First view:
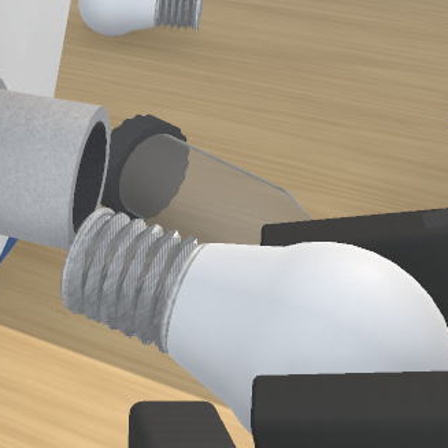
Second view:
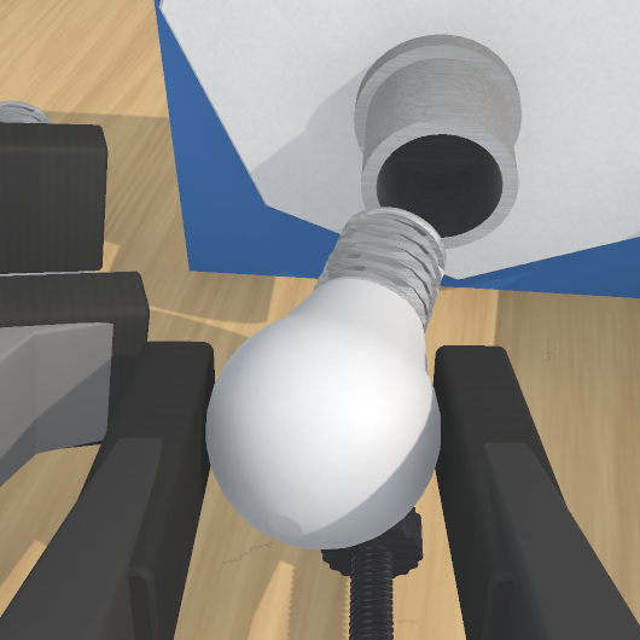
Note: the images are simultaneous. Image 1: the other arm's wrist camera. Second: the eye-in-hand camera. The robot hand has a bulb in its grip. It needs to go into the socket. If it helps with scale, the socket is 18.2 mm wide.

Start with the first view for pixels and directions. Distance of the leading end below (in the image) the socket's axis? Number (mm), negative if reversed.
+11.7
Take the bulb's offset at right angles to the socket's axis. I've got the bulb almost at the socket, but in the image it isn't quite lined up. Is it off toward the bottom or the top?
bottom
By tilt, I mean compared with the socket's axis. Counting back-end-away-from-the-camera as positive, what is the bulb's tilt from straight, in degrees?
-11 degrees
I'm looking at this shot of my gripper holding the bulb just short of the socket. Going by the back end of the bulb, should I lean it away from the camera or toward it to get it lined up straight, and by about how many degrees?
Away from the camera, 11°
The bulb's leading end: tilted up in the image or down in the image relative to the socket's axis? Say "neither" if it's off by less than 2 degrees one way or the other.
up
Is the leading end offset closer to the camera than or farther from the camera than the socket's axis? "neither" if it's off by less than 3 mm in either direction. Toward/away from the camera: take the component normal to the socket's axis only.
neither
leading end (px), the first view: x=86, y=257
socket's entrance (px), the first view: x=90, y=179
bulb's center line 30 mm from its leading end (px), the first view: x=286, y=337
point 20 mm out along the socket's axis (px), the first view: x=224, y=206
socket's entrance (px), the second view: x=439, y=188
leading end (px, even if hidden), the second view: x=393, y=248
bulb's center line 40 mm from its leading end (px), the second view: x=311, y=457
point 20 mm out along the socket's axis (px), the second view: x=441, y=279
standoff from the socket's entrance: 1.9 mm
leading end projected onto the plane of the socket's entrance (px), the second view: x=394, y=241
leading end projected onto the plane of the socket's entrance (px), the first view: x=74, y=254
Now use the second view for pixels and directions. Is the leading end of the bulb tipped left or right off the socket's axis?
right
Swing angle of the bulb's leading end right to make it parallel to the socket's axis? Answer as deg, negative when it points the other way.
-13
